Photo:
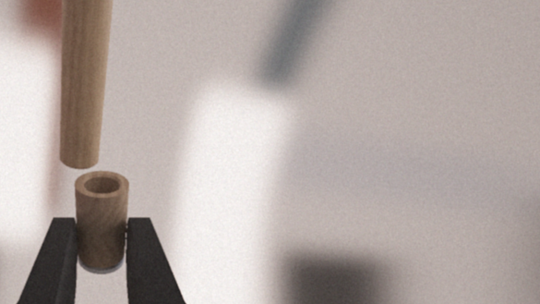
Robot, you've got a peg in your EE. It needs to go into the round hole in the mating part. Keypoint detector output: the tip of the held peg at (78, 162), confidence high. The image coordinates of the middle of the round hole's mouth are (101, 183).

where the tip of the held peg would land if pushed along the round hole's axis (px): (80, 219)
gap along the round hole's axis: 12.7 mm
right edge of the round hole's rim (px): (119, 183)

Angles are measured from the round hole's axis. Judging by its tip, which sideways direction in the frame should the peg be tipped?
Right

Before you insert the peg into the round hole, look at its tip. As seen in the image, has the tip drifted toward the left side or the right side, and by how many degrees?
The left side, 4.6 degrees
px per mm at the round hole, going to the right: 4.2

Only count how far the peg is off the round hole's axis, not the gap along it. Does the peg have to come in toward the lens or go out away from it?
out

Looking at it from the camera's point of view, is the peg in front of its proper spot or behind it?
front
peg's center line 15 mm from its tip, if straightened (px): (76, 73)
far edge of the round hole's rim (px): (101, 174)
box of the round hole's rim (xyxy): [84, 174, 119, 192]
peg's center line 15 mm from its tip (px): (83, 73)
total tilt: 4.7°
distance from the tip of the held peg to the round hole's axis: 15.7 mm
